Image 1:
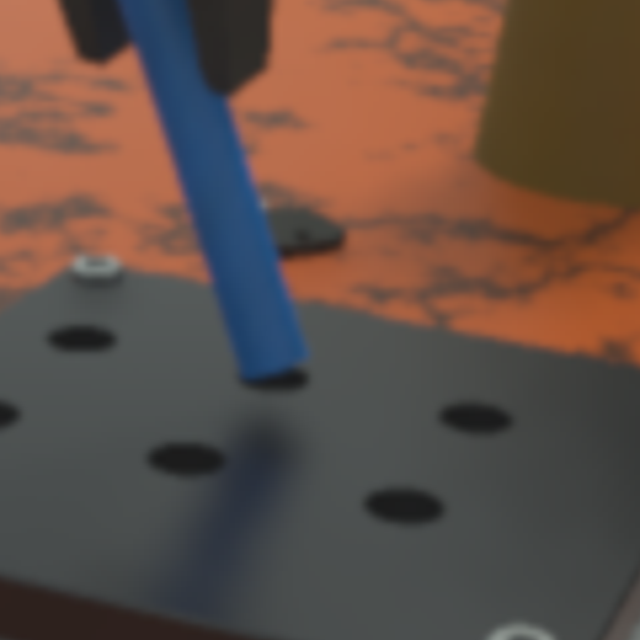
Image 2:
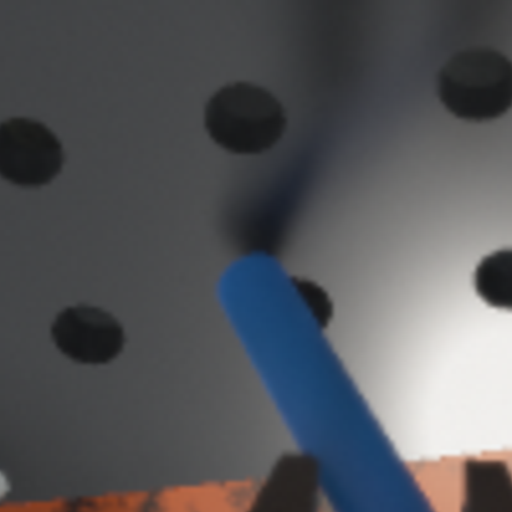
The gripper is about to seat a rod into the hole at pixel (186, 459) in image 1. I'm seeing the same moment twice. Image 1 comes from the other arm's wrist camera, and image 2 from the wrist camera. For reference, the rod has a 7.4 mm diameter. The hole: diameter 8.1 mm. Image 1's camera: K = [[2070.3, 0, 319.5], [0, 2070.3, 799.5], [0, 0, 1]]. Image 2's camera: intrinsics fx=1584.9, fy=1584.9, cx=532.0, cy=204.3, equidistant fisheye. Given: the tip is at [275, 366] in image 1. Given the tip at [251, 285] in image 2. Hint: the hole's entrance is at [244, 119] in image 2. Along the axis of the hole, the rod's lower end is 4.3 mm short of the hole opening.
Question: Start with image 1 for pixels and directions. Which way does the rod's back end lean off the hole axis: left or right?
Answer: Left

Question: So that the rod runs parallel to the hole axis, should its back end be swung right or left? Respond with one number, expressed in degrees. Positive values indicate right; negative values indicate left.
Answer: +20

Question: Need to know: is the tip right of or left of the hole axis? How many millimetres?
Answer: Right, 8.8 mm

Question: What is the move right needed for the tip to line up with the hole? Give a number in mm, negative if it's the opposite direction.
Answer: -8.8

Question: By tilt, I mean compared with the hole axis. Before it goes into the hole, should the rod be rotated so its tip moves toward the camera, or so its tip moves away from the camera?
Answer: It should be rotated so its tip moves away from the camera.

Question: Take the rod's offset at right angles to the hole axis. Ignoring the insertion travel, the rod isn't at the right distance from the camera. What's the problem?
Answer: It's too far from the camera.

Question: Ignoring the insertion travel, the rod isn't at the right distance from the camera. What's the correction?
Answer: Bring it closer to the camera.
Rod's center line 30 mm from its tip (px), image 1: [183, 79]
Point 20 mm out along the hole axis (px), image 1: [189, 266]
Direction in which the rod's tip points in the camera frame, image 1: [0.30, 0.88, 0.36]
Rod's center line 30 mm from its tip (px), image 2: [357, 466]
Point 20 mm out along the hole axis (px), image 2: [219, 230]
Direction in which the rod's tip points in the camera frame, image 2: [-0.44, -0.49, 0.75]
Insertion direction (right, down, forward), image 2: [-0.05, -0.53, 0.84]
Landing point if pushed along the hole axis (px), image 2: [256, 261]
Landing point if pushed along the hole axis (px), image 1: [273, 404]

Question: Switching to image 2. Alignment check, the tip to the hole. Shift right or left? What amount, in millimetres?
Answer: Left, 3.9 mm

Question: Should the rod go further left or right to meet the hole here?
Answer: left

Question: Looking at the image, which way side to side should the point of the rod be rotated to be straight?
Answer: Right

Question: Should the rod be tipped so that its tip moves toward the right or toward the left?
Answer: Its tip should move toward the right.
